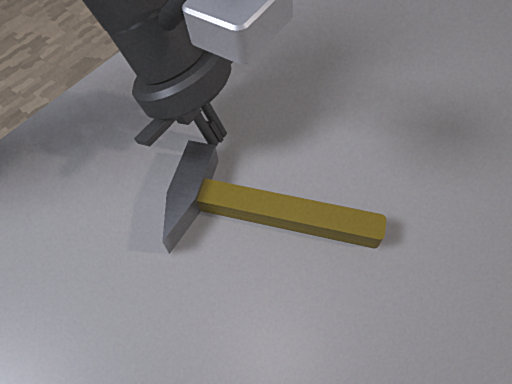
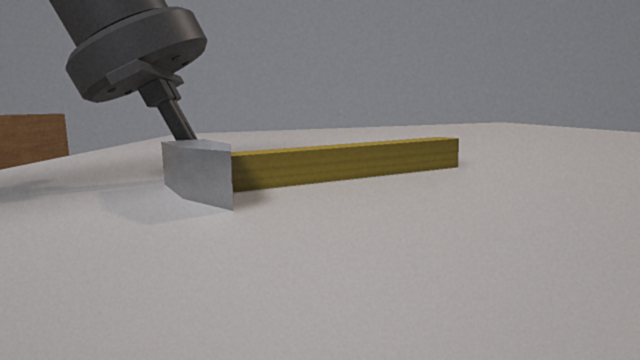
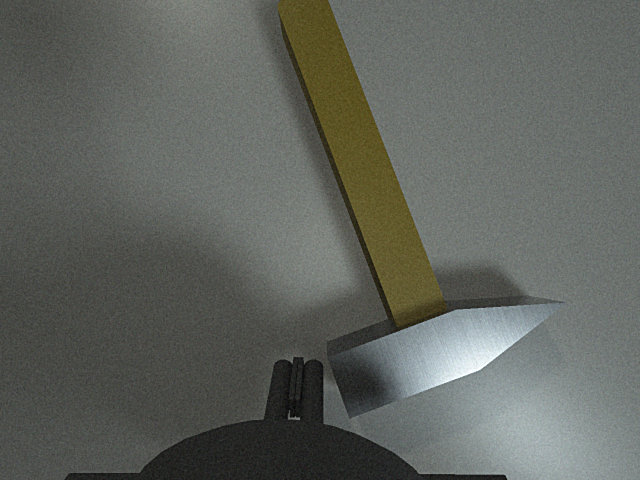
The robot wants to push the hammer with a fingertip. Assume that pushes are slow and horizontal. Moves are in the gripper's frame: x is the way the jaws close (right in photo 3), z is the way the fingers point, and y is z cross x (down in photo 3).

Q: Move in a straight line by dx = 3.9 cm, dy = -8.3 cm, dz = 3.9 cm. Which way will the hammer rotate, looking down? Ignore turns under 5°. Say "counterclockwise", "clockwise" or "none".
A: clockwise

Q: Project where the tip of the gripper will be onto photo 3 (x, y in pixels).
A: [387, 152]

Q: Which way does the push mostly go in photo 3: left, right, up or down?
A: up

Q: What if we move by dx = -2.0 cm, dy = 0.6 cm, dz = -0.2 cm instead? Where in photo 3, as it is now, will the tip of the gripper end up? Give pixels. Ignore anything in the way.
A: [252, 380]

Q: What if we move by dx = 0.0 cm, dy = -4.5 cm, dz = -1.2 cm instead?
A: [292, 287]
